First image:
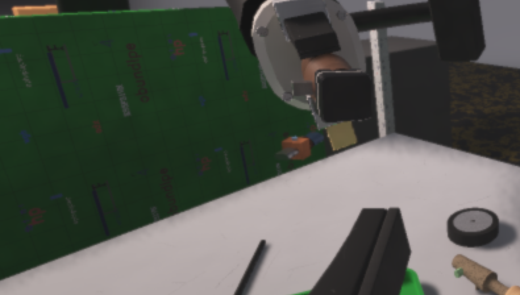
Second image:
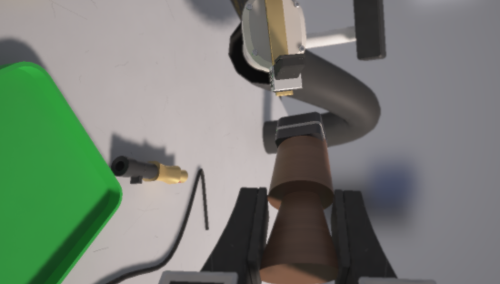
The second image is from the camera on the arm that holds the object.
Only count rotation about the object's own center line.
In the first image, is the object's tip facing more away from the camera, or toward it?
Toward

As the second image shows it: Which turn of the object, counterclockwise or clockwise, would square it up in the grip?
Clockwise
